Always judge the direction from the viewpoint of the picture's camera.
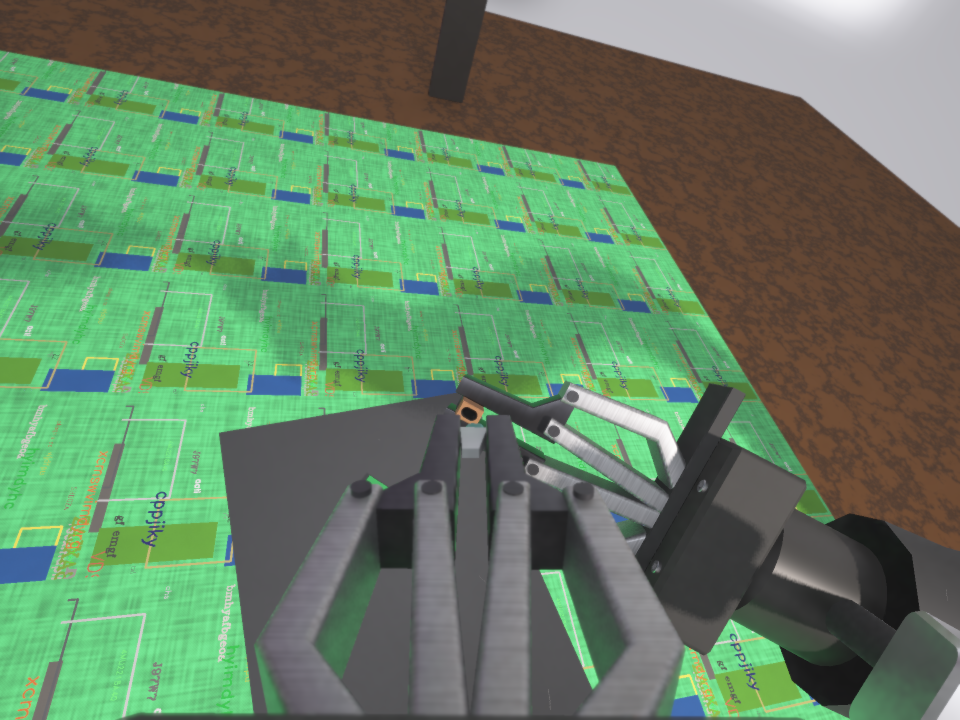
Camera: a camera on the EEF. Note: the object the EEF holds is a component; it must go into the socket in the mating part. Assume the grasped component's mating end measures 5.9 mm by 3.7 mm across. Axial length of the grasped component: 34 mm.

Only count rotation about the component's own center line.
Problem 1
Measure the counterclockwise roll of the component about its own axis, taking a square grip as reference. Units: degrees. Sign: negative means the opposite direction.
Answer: 0
